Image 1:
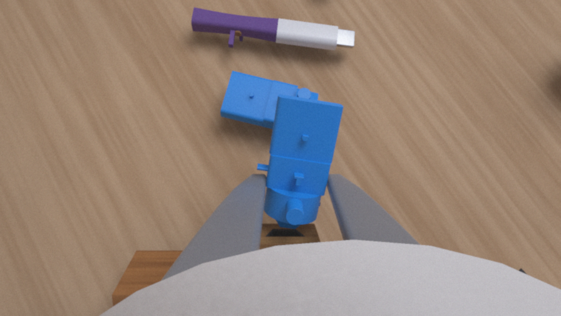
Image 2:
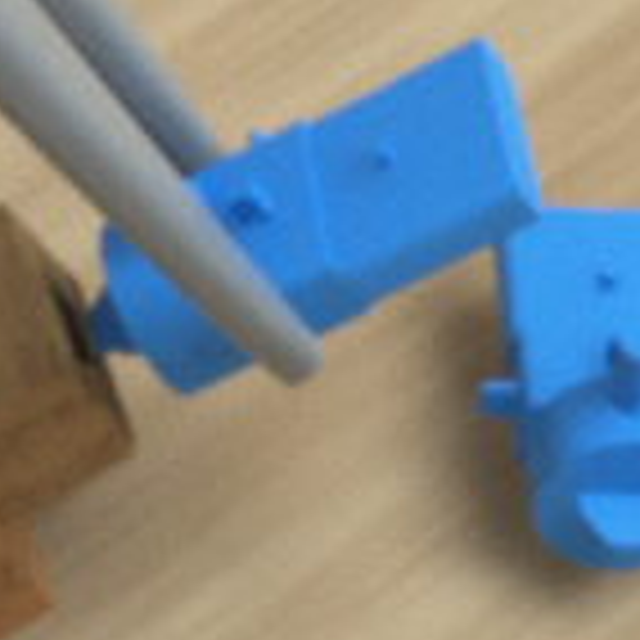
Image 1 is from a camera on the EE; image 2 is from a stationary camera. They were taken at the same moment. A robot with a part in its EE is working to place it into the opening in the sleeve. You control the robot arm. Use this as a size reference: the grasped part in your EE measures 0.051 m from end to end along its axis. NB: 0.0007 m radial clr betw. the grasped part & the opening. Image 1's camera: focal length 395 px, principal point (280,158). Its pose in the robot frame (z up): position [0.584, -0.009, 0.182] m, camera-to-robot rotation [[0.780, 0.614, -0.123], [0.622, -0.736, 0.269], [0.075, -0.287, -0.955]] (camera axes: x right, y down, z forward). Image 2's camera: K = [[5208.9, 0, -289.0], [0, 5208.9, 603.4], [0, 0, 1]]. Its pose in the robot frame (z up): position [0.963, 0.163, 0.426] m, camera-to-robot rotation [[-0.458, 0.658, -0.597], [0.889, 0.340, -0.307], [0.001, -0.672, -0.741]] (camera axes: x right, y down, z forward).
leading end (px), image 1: (287,226)
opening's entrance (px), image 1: (284,232)
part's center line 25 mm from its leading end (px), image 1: (298,168)
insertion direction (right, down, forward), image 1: [-0.04, 0.96, 0.29]
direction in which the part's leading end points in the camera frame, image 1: [-0.16, 0.94, 0.29]
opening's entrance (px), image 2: (72,324)
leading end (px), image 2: (96,335)
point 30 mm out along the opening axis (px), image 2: (304,182)
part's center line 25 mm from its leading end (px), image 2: (294,235)
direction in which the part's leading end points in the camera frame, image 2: [-0.83, 0.41, 0.38]
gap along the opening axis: 1 mm
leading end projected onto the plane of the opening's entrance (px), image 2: (84,342)
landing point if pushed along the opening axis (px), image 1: (287,230)
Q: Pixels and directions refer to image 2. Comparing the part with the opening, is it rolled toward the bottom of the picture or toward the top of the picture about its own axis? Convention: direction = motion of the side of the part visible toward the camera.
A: up
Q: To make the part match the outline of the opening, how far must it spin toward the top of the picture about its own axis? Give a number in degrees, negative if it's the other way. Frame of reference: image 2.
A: -4
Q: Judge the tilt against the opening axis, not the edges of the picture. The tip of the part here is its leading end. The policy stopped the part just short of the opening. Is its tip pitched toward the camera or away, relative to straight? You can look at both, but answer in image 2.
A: Its tip is pitched away from the camera.
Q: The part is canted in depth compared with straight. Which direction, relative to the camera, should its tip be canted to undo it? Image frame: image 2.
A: Toward the camera
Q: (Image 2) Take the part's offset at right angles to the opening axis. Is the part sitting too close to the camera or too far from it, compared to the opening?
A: Too far
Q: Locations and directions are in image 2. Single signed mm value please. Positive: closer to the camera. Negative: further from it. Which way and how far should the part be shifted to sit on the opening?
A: 1
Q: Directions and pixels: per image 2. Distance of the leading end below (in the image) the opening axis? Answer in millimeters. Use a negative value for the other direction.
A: 2
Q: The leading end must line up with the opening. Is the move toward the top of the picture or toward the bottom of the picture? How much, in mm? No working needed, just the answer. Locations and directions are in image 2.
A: up, 2 mm
